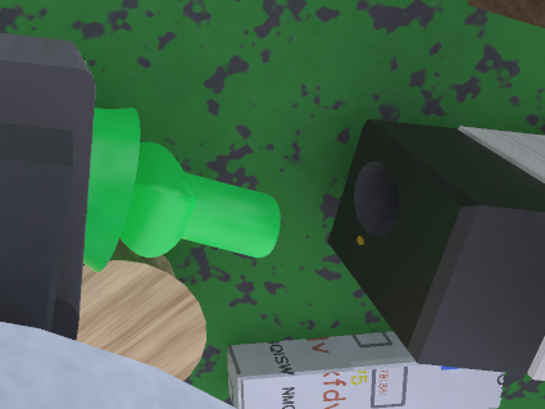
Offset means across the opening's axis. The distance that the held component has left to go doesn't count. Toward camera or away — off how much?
7 mm away from the camera.
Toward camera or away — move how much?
7 mm toward the camera.
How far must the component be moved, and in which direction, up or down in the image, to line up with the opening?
9 mm up
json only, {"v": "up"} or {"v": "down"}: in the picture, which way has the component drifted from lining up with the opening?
{"v": "down"}
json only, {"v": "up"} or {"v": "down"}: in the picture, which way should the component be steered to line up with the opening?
{"v": "up"}
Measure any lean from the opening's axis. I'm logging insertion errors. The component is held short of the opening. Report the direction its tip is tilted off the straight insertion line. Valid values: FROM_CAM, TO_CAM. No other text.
FROM_CAM
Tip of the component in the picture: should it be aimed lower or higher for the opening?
higher
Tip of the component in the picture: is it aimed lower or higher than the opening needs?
lower
